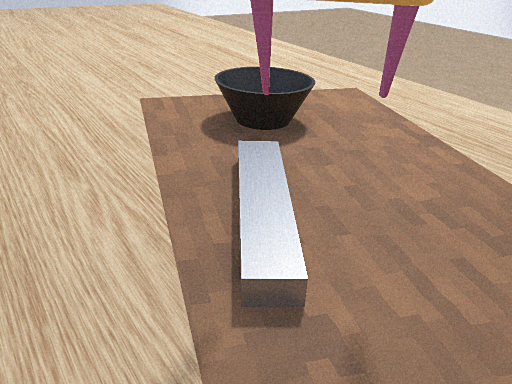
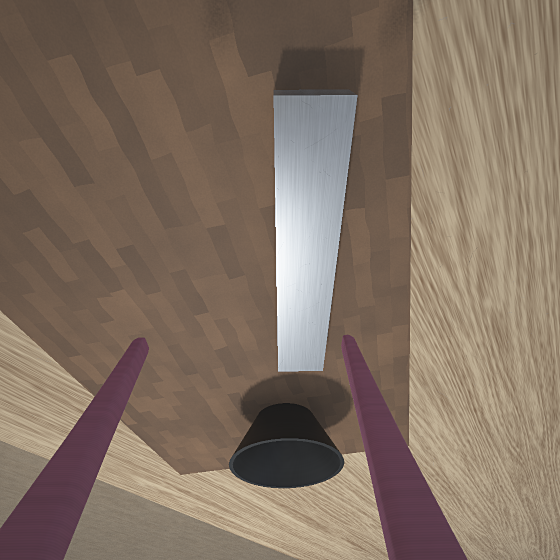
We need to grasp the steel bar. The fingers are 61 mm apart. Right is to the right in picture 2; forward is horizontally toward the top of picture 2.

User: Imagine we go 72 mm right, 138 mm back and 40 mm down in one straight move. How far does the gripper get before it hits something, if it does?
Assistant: All the way
